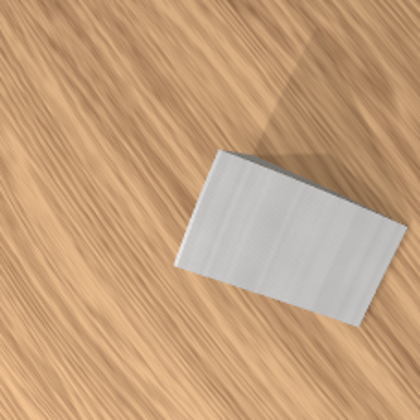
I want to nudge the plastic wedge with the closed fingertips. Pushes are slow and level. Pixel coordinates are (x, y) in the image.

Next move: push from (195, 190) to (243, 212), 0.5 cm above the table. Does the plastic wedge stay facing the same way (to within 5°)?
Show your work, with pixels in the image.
In the image, it goes mostly right.
The center of mass is at (274, 231). Projected to the push's height, it's at (281, 229).
The push's line passes through the center of mass.
Pushing right, through the center of mass, slides it with almost no turn.
Answer: Yes.
